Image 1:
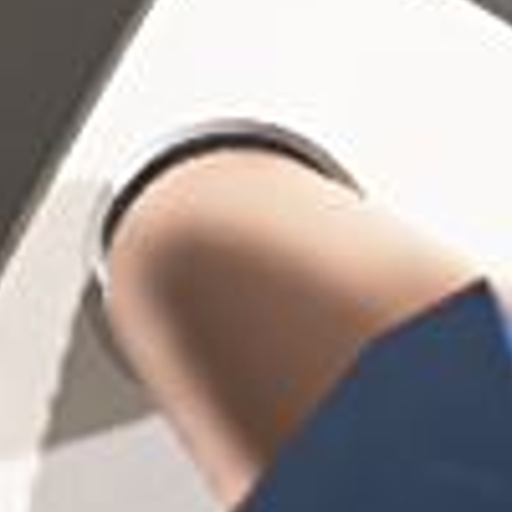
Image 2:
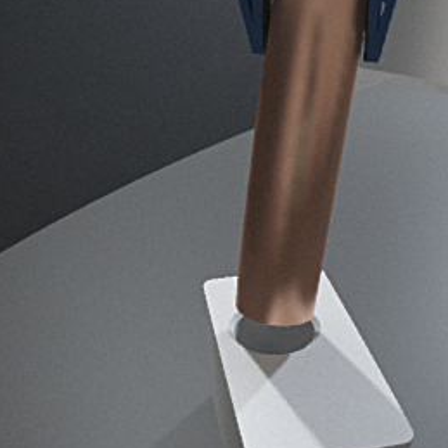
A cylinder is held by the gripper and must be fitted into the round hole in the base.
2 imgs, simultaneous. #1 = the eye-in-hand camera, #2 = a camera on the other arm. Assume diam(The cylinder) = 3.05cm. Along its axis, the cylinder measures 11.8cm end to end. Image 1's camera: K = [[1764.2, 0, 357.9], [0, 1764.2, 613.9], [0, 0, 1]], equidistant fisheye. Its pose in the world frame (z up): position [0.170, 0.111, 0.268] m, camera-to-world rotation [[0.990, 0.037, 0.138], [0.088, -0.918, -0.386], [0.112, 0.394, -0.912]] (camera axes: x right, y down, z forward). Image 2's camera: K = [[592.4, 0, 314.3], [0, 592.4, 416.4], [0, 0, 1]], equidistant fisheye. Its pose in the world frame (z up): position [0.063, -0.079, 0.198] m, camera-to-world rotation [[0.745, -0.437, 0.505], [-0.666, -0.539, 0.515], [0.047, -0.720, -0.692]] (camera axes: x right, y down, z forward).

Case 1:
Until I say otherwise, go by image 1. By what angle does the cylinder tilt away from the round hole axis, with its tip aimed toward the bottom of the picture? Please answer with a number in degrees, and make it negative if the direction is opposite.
1
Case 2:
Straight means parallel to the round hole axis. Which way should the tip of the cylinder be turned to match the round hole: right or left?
Right
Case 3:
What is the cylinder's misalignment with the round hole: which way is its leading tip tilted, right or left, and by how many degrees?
Left, 10 degrees
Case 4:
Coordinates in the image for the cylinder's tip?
(237, 283)
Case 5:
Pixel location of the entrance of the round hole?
(231, 268)
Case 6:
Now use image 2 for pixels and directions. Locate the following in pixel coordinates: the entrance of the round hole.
(274, 326)
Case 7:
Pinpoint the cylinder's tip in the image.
(274, 306)
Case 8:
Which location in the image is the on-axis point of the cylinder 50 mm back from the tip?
(293, 179)
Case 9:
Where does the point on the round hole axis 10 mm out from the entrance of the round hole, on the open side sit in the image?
(274, 304)
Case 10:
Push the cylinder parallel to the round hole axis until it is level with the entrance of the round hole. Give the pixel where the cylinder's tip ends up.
(274, 325)
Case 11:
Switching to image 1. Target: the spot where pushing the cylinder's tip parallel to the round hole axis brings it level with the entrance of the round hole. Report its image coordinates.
(233, 267)
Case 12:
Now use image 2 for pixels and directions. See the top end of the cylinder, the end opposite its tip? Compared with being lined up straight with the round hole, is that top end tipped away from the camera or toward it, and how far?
Away from the camera, 7 degrees.
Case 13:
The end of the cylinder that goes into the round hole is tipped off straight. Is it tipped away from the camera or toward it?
toward
